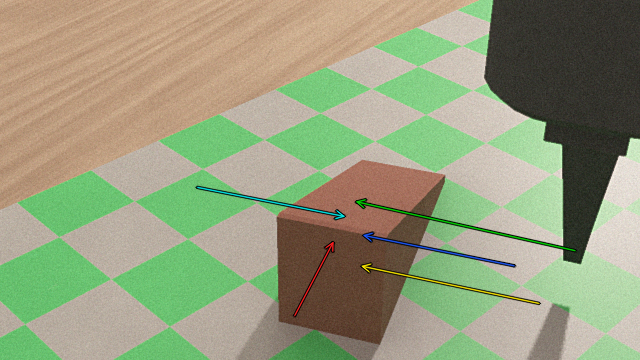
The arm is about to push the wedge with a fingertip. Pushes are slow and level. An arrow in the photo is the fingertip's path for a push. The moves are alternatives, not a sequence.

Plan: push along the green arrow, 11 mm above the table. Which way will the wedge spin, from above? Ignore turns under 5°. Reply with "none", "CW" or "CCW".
CCW

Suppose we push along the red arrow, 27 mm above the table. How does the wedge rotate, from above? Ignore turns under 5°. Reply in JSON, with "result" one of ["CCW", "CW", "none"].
{"result": "none"}

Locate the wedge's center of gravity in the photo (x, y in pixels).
(360, 234)
